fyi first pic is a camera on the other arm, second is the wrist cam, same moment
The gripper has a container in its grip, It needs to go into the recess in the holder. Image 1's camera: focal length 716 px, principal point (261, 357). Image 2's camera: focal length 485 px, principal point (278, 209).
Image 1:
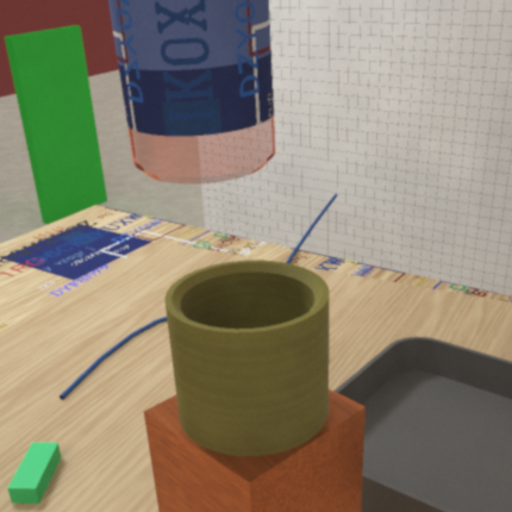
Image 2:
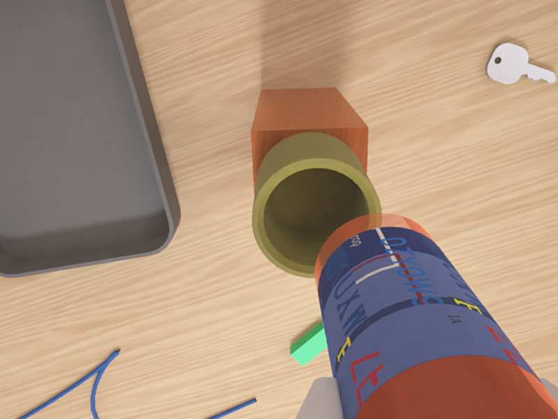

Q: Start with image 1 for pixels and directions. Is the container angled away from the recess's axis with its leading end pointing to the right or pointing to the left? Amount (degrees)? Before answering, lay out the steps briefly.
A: Leading end at (205, 164)
20 mm back along its center line: (195, 65)
If it were straight, that would be at (197, 64)
The difference has a component of 1.6 px to the left
At about 5.0 px/mm, that's 1.6 / 5.0 = 0.3 mm
Its rear end leans asin(0.3 / 20) = 1° that way, so its leading end points to the right
=> 1° right
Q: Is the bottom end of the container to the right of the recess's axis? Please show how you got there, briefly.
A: Leading end at (205, 164), recess at (247, 292)
Gap along the axis ≈ 35.6 mm
Pushed straight in, it lands at (217, 311)
Its miss has a component of 30.6 px to the left
Scale that way ≈ 4.07 px/mm
Offset = 30.6 / 4.07 = 7.5 mm
=> No
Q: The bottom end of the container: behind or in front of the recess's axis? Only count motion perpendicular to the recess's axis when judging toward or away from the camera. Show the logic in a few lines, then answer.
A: Image 1: leading end at (205, 164), recess at (247, 292)
Image 2: leading end at (375, 267), recess at (316, 221)
Let g be the gap along the axis, d the offset away from image 1's camera, and s the offset to the right in image 1
s ≈ -7.5 mm
In image 1 it looks 28.0 mm out along the axis: 0.9 g + 0.43 d + 0.01 s = 28.0
In image 2 it looks 12.1 mm across the axis (right is positive): -0.76 d - 0.65 s = 12.1
Solving: g = 35.7 mm, d = -9.5 mm
=> In front
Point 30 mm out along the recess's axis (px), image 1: (240, 175)
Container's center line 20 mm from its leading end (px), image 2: (395, 312)
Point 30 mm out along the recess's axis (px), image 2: (325, 266)
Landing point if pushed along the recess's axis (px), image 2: (354, 213)
